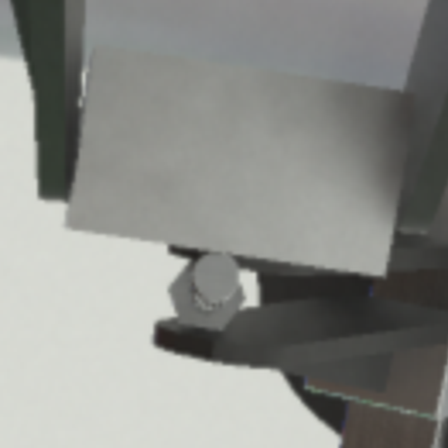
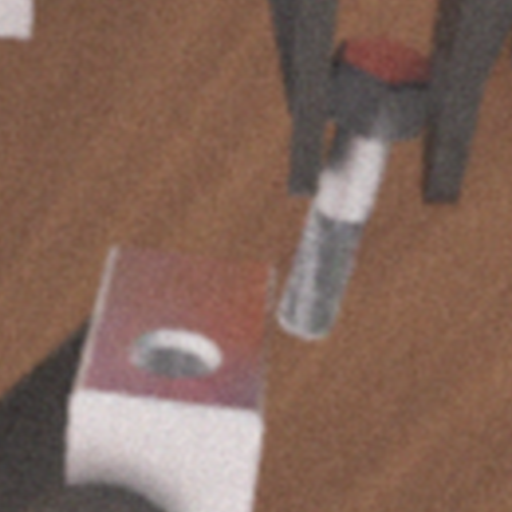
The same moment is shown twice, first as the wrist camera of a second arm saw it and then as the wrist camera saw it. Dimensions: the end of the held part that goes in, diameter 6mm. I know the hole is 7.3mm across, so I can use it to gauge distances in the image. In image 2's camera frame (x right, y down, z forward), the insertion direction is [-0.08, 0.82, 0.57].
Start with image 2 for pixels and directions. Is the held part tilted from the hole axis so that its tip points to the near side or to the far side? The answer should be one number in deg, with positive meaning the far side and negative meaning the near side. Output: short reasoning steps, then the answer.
If it were straight, the held part would be seen about 62° from end-on
It's seen about 57° from end-on
Its back end leans 62 - 57 = 5° to the near side, so its tip points to the far side
Final answer: 5

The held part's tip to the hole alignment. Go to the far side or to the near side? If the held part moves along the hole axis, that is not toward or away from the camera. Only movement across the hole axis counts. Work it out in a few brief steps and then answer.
Tip at (304, 321), hole at (174, 354)
Gap along the axis ≈ 3.2 mm
Pushed straight in, it lands at (300, 348)
Its miss has a component of 21.9 px to the far side
Scale that way ≈ 4.73 px/mm
Offset = 21.9 / 4.73 = 4.6 mm
Final answer: Near side

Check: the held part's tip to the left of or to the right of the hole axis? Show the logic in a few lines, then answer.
Tip at (304, 321), hole at (174, 354)
Gap along the axis ≈ 3.2 mm
Pushed straight in, it lands at (300, 348)
Its miss has a component of 124.3 px right
Scale that way ≈ 9.6 px/mm
Offset = 124.3 / 9.6 = 12.9 mm
Final answer: Right

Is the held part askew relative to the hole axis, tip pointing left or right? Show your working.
Tip at (304, 321)
30 mm back along its center line: (387, 62)
If it were straight, that would be at (348, 44)
The difference has a component of 39.5 px right
At about 10.67 px/mm, that's 39.5 / 10.67 = 3.7 mm
Its back end leans asin(3.7 / 30) = 7° that way, so its tip points left
Final answer: Left
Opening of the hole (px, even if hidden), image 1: (275, 172)
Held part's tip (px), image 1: (215, 276)
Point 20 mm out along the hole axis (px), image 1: (252, 175)
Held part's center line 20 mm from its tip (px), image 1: (208, 290)
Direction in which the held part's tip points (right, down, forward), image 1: [-0.08, 0.06, -0.99]
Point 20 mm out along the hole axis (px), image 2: (194, 176)
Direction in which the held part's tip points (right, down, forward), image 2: [-0.19, 0.74, 0.64]
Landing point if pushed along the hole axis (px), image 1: (219, 277)

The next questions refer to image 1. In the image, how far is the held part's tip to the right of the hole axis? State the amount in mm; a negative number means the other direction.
-6.3

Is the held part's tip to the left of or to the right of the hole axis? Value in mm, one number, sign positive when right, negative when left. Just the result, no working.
-6.3
